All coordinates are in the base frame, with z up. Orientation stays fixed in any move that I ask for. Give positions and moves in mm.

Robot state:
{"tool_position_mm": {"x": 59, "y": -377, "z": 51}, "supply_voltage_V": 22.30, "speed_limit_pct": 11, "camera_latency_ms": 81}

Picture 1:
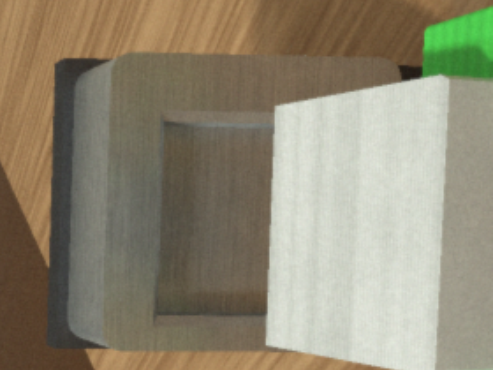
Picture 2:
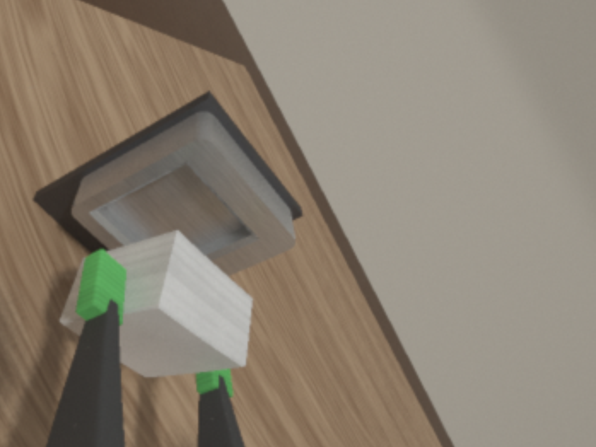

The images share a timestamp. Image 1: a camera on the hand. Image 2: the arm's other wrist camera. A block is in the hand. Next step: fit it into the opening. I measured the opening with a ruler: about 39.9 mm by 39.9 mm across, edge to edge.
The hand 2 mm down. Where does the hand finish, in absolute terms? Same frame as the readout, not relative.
{"x": 59, "y": -377, "z": 49}
